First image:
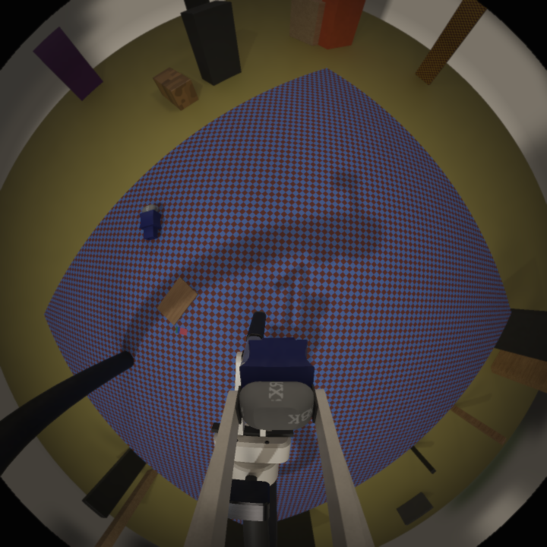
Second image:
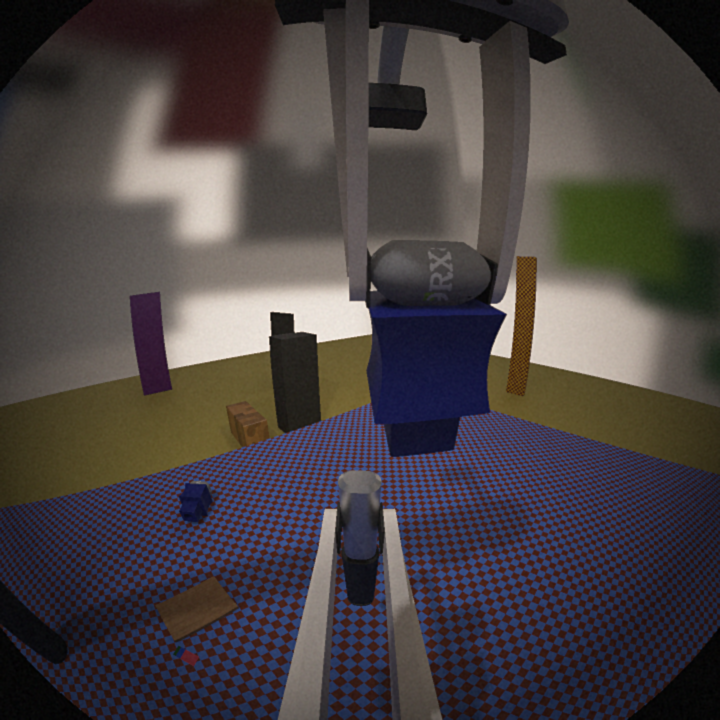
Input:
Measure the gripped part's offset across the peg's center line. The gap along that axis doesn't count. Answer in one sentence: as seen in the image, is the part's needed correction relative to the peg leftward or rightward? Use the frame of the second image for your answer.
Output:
Its needed correction is leftward.

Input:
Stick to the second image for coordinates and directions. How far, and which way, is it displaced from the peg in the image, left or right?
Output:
21.3 mm right

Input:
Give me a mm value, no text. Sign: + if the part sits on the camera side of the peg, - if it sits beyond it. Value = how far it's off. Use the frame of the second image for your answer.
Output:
-24.7

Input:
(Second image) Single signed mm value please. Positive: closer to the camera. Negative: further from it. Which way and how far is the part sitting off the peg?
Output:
-24.7

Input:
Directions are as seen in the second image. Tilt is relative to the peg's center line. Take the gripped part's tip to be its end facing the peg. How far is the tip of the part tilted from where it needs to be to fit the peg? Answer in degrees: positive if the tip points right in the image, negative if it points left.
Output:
+2°

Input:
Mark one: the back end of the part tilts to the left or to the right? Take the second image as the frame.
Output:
left

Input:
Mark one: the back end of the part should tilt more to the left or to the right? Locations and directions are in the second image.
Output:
right

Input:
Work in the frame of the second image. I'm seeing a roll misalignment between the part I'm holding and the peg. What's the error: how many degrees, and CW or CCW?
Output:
5° CCW

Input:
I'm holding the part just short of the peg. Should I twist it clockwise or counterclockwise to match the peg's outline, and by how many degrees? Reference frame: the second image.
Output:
Clockwise, 5 degrees.
